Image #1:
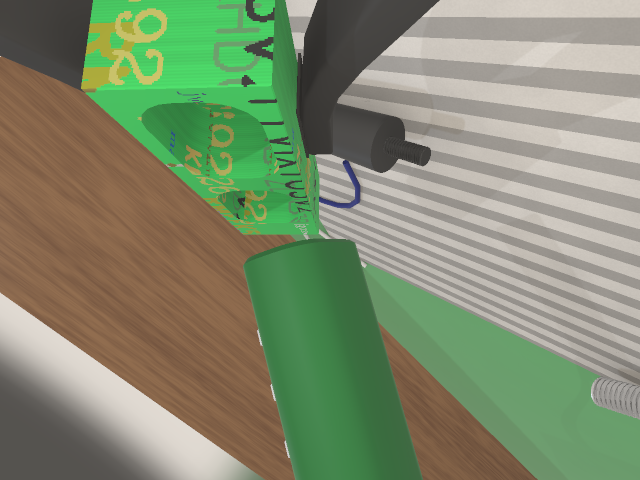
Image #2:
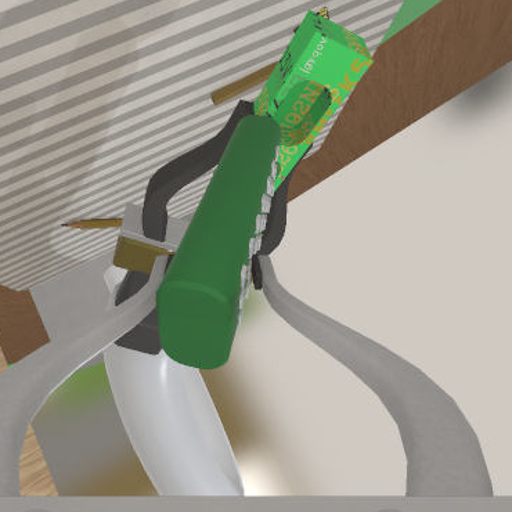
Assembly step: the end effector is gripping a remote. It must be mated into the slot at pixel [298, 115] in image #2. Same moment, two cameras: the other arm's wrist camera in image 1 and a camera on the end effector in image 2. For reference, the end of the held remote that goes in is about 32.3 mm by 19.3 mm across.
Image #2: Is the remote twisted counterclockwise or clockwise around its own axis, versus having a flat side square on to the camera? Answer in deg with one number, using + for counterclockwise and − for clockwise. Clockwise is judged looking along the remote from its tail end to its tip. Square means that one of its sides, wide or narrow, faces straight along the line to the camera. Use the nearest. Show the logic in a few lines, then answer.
Across its tip, its midline runs from (237, 147) to (276, 152)
Square to the camera, that would run from (238, 143) to (275, 156)
So it's rolled about 13° counterclockwise
=> 13
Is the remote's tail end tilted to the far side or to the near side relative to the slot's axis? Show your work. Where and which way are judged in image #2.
Tip at (257, 150)
50 mm back along its center line: (234, 214)
If it were straight, that would be at (263, 235)
The difference has a component of 21.7 px to the near side
At about 1.96 px/mm, that's 21.7 / 1.96 = 11.1 mm
Its tail end leans asin(11.1 / 50) = 13° that way, so its tip points to the far side
=> near side
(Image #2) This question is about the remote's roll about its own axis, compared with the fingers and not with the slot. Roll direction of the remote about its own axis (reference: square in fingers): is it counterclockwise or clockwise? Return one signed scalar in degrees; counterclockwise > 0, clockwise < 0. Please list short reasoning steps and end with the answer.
Across its tip, its midline runs from (237, 147) to (276, 152)
Square in the fingers, that would run from (237, 148) to (276, 152)
So it's rolled about 1° clockwise
=> -1
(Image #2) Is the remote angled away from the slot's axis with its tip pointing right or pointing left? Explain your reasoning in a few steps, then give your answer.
Tip at (257, 150)
50 mm back along its center line: (234, 214)
If it were straight, that would be at (263, 235)
The difference has a component of 24.3 px left
At about 2.83 px/mm, that's 24.3 / 2.83 = 8.6 mm
Its tail end leans asin(8.6 / 50) = 10° that way, so its tip points right
=> right
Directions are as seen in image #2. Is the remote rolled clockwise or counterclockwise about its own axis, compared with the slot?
counterclockwise
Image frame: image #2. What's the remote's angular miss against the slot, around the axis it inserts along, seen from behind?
25 degrees counterclockwise
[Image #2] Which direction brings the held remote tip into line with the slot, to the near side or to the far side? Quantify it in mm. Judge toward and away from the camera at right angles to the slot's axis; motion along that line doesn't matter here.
near side, 4.0 mm
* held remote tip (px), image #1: (301, 249)
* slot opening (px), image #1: (262, 209)
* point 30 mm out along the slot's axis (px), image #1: (257, 318)
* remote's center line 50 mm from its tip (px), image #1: (360, 466)
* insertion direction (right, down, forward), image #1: [0.01, -0.98, 0.20]
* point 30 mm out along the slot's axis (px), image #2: (306, 158)
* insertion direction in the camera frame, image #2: [0.02, -0.76, 0.65]
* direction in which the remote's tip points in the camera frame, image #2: [0.23, -0.61, 0.75]
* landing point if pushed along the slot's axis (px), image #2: (255, 131)
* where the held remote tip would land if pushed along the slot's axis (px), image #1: (303, 192)
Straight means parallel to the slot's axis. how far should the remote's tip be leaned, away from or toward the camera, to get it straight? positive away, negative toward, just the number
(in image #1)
+2°
